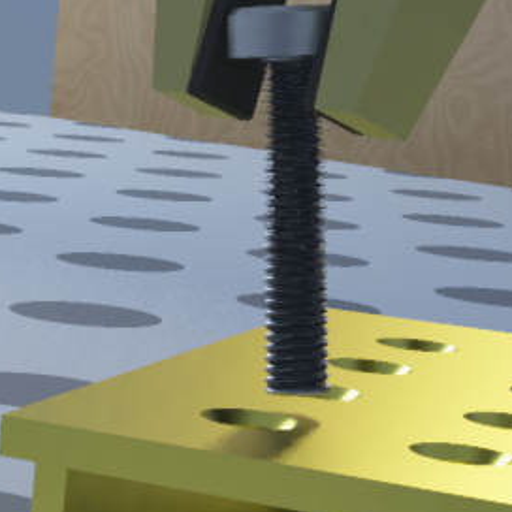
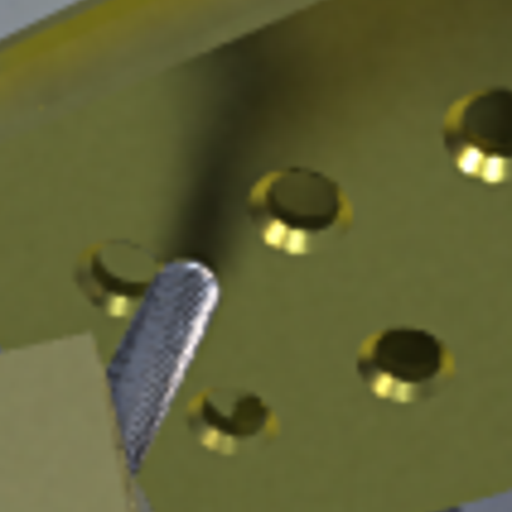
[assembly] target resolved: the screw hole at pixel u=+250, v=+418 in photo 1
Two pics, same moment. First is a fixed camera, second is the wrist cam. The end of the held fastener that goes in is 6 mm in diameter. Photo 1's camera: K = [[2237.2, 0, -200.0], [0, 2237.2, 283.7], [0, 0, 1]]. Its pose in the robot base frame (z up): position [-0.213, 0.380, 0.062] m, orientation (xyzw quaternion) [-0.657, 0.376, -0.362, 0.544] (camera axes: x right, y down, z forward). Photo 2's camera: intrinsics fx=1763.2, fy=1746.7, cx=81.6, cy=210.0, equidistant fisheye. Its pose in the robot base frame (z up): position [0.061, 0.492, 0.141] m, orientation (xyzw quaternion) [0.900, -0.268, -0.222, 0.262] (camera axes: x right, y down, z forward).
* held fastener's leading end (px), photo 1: x=297, y=392
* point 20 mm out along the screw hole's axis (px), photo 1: x=272, y=192
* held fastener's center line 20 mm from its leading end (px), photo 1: x=294, y=169
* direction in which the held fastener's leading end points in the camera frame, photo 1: [0.03, 1.00, 0.08]
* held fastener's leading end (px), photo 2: x=188, y=288
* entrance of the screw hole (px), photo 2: x=122, y=279
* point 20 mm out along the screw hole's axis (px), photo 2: x=61, y=433
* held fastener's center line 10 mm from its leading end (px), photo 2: x=155, y=353
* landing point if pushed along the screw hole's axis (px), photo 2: x=192, y=275
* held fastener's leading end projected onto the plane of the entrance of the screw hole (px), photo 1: x=295, y=412
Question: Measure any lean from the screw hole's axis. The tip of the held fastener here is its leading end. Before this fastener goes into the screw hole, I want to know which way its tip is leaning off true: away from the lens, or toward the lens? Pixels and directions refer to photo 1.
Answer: Toward the lens
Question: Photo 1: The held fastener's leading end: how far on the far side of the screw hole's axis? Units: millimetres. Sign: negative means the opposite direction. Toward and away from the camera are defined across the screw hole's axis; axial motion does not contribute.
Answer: 5.3
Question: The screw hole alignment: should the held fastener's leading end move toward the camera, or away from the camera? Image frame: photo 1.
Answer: toward
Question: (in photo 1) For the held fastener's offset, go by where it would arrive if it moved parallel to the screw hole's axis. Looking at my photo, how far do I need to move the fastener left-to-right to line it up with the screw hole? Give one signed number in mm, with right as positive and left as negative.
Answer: -3.9 mm
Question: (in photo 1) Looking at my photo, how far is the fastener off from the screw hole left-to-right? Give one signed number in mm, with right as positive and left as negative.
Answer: +3.9 mm
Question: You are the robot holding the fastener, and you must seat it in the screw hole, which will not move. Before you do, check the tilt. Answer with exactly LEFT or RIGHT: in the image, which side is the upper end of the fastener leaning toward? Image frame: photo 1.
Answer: LEFT
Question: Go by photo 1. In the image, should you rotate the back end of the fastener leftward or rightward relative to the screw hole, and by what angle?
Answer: Rightward, 6°
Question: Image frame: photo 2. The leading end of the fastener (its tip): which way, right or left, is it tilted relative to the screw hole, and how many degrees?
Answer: Right, 5°
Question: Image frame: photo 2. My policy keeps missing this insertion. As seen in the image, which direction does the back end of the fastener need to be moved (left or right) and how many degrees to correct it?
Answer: Right, 5 degrees
